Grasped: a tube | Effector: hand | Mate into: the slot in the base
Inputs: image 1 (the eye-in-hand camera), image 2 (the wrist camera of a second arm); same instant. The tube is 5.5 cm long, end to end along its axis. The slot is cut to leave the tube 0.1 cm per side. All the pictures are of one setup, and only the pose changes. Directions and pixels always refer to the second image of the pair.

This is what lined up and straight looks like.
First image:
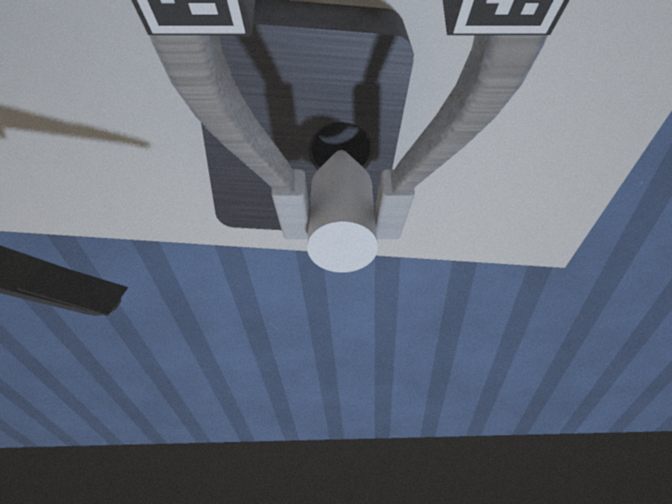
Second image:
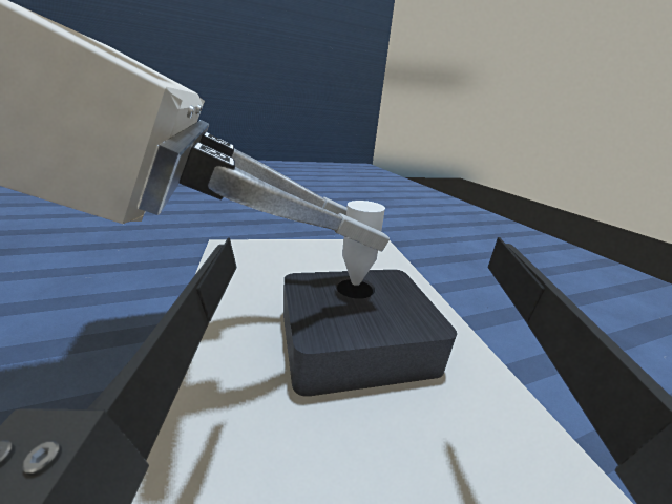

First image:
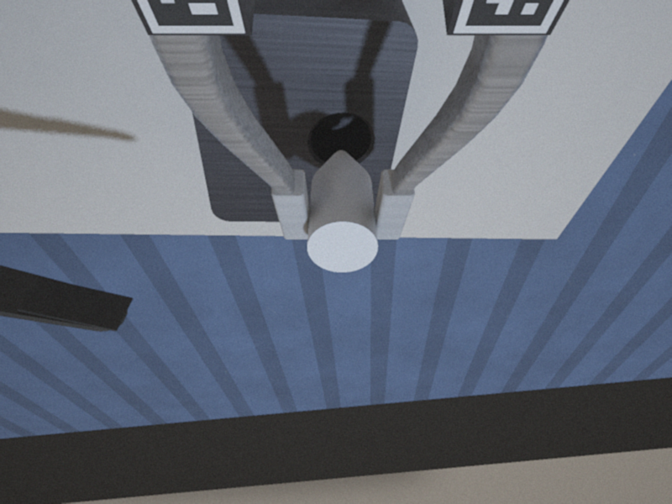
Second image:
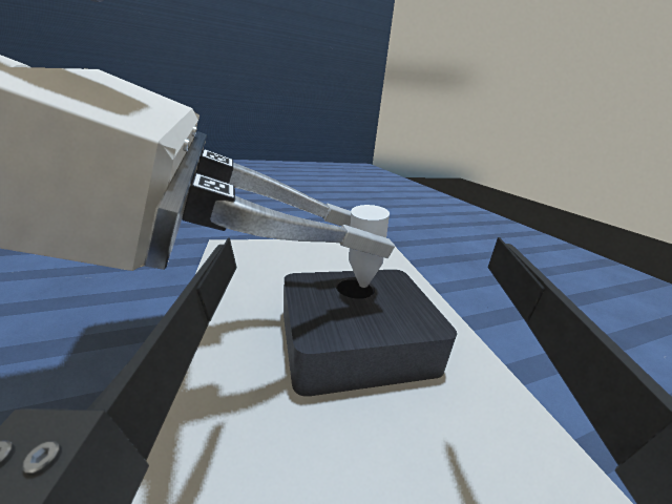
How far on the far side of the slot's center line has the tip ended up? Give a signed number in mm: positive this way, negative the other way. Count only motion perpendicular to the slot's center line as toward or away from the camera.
+2.6
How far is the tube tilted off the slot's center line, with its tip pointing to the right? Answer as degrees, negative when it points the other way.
+3
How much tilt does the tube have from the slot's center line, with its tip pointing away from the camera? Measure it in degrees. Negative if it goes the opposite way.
+6
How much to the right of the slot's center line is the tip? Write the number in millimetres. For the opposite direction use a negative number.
+5.6
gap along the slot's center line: 1.3 mm

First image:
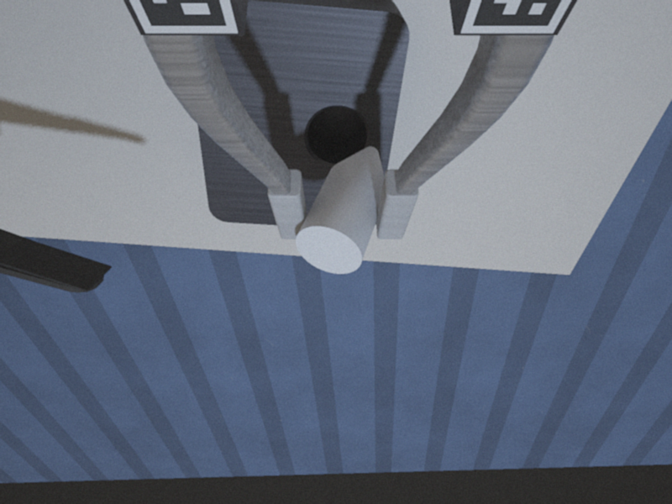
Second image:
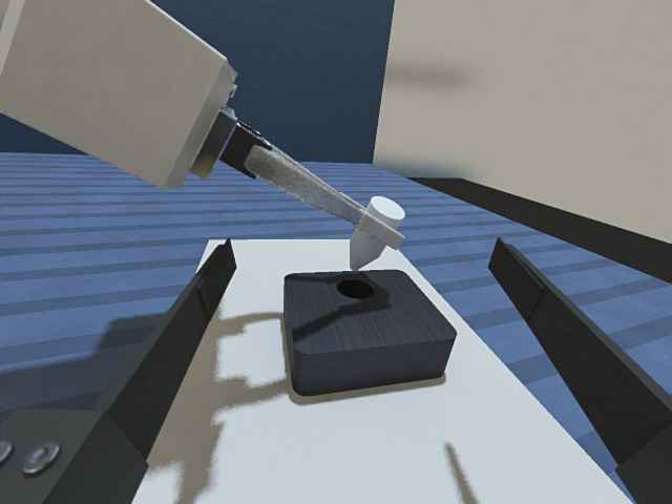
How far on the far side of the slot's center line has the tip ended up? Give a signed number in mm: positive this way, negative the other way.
+14.1
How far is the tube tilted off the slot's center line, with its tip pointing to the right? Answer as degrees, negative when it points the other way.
-17
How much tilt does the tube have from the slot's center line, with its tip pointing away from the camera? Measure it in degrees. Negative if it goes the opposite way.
+12
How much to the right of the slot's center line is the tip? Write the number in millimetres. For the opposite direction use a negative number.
-3.1
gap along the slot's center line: 7.3 mm

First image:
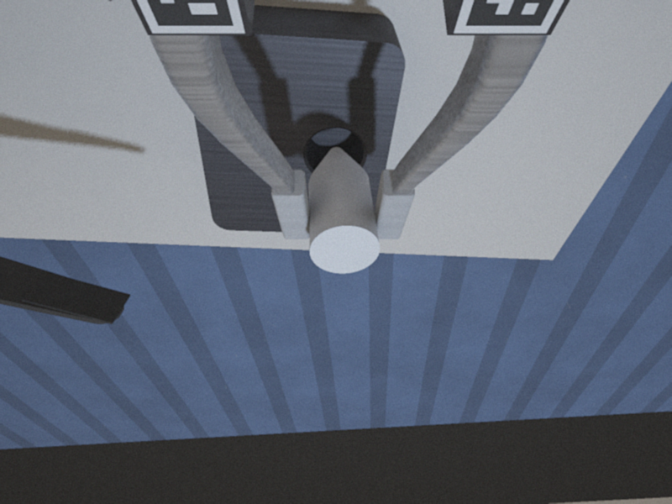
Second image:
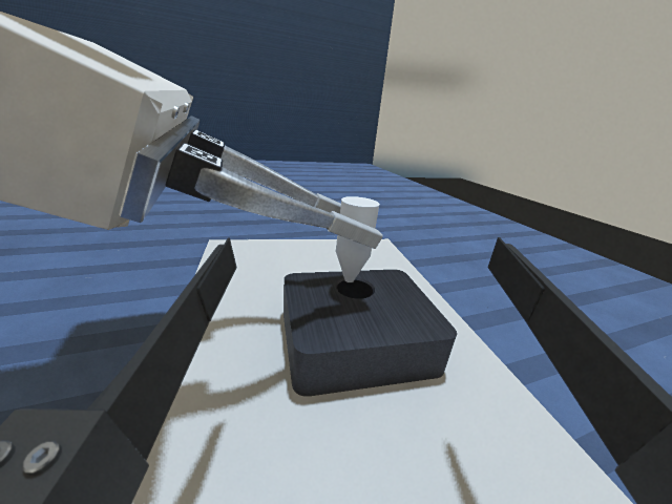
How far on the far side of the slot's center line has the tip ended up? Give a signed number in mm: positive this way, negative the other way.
-1.9
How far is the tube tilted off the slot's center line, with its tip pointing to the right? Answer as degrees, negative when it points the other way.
-1
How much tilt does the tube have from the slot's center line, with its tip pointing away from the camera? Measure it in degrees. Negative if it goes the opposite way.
-2
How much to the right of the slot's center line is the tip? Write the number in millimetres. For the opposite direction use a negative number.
-4.8
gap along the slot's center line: 6.0 mm

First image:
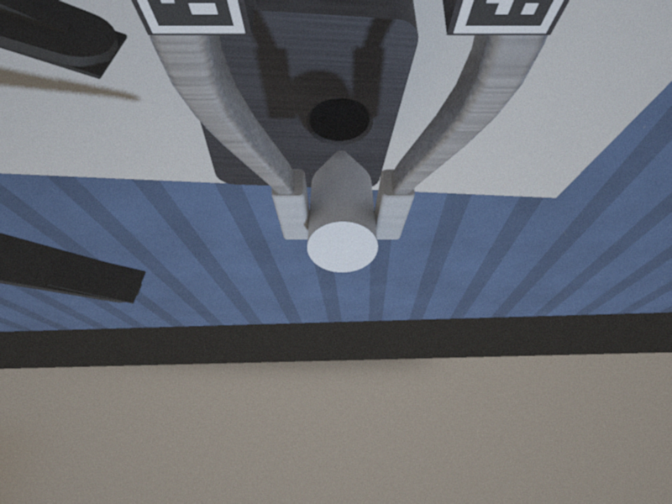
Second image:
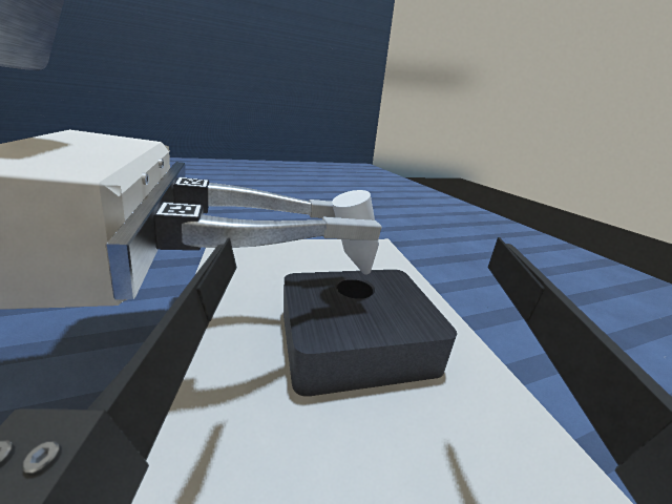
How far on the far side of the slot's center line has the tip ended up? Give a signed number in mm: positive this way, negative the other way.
+3.6
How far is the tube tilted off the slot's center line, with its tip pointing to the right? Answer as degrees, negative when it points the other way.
+17
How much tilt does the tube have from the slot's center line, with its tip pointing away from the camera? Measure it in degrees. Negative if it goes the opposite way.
+9
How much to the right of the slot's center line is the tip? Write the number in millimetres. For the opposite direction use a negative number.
+6.3
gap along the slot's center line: 11.5 mm

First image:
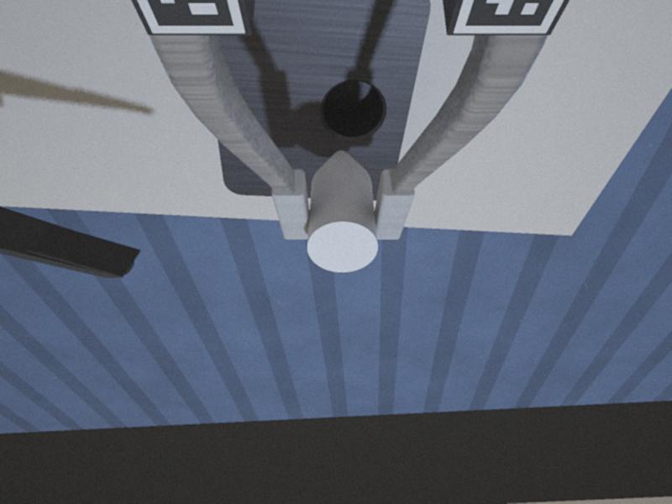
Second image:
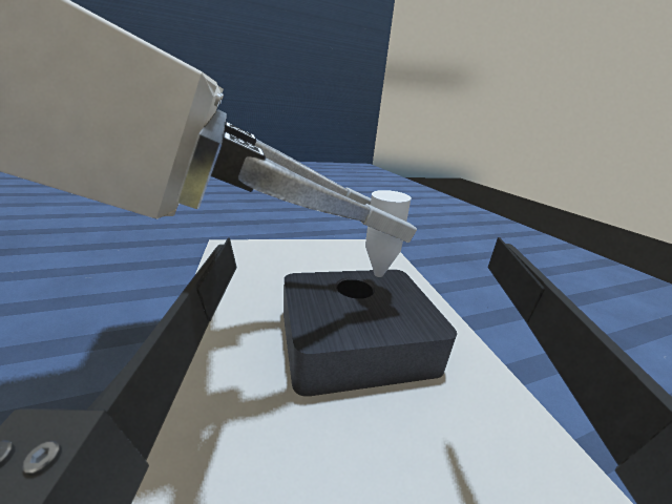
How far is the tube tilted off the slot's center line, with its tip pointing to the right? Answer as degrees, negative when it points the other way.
+1
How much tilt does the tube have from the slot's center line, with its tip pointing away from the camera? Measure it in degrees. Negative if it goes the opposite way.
+2
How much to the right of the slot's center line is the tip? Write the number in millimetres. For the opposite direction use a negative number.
+14.7
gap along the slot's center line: 11.9 mm
